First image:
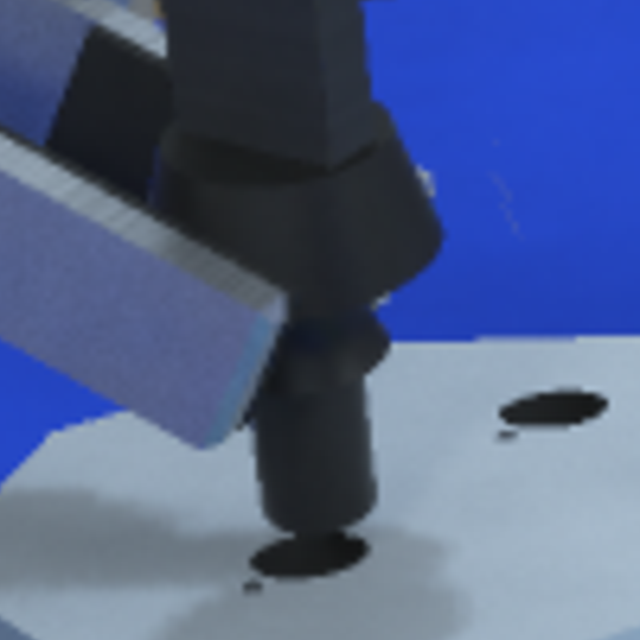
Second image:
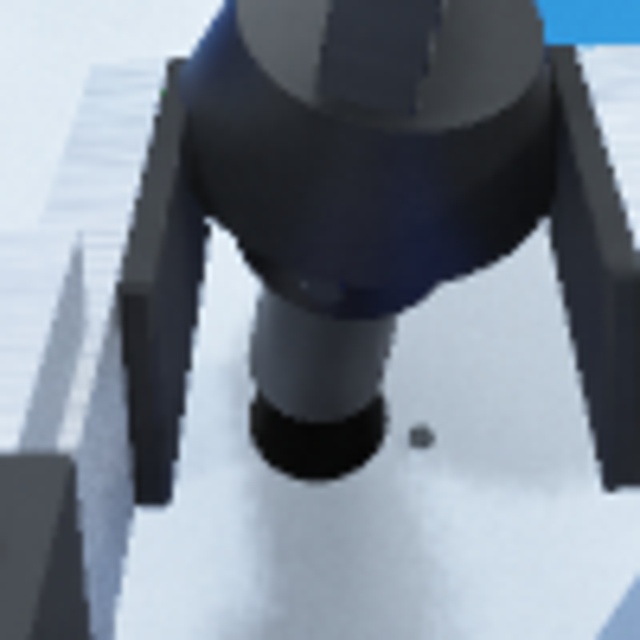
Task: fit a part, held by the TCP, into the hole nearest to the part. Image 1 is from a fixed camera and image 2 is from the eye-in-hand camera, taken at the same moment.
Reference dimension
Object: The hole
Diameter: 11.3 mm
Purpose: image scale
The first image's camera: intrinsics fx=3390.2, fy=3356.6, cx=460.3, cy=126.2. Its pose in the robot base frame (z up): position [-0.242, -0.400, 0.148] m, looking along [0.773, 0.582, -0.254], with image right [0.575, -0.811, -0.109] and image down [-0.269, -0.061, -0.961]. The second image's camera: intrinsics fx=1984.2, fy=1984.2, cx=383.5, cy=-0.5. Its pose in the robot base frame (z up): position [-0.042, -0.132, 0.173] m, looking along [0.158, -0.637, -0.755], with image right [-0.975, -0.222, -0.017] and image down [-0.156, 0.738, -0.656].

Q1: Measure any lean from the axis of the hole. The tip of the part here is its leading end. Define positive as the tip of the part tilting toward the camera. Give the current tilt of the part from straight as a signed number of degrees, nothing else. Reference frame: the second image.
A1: 5
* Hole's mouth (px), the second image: [318, 418]

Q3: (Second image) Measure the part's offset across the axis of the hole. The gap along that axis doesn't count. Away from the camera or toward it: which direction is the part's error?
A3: Away from the camera.

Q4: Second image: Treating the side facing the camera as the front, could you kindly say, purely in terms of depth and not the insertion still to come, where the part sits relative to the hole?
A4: Behind it
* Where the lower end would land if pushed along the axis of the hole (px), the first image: [326, 556]
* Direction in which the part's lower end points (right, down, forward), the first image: [0.08, 0.90, 0.44]
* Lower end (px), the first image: [319, 505]
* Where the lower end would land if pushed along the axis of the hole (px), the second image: [317, 399]
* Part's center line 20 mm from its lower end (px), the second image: [351, 202]
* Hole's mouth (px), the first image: [309, 555]
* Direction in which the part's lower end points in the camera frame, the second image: [-0.15, 0.72, 0.68]
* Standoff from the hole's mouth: 5 mm
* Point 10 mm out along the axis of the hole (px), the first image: [296, 456]
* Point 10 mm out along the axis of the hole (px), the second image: [313, 353]
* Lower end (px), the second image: [315, 367]

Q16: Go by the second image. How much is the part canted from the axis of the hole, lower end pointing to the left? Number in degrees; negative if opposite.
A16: +10

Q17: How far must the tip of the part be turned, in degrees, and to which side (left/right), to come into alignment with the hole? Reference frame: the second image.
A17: 10 degrees, right
